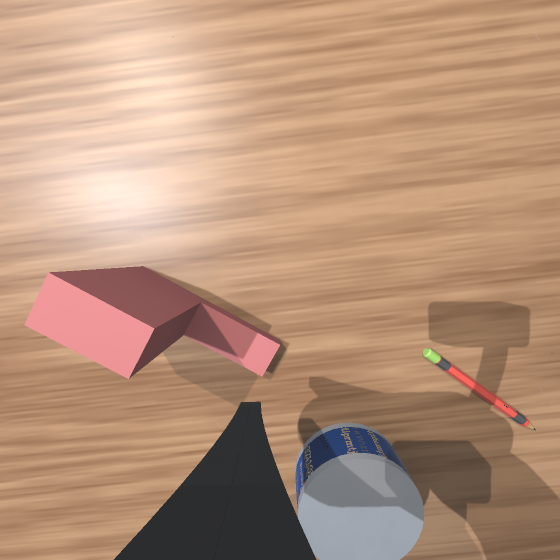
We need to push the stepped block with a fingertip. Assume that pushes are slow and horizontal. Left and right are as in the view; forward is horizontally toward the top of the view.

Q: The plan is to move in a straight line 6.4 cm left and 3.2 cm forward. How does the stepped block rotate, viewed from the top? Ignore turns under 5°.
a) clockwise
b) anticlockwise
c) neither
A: a
